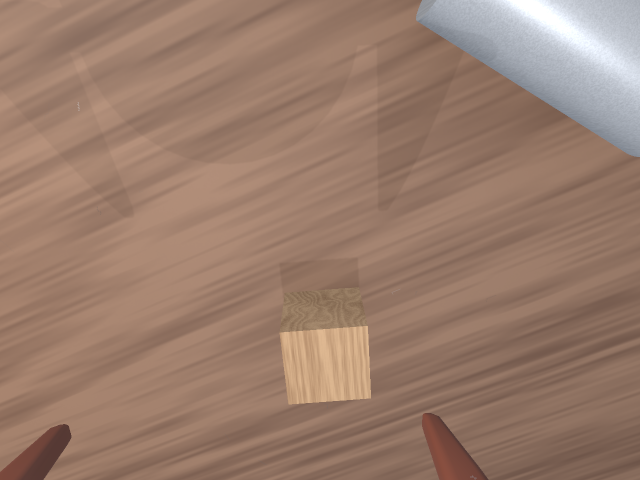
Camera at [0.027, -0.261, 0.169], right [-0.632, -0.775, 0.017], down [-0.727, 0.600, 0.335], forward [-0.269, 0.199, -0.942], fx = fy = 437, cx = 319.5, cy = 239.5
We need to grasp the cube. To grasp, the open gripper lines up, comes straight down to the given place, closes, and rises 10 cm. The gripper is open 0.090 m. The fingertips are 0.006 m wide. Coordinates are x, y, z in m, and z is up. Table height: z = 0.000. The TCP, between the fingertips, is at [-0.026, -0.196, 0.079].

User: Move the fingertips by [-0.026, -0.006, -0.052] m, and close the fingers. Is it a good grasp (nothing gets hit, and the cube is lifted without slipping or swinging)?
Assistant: Yes

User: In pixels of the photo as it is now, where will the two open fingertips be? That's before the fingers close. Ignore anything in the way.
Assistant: [205, 364] and [441, 357]

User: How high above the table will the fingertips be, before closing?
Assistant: 0.027 m
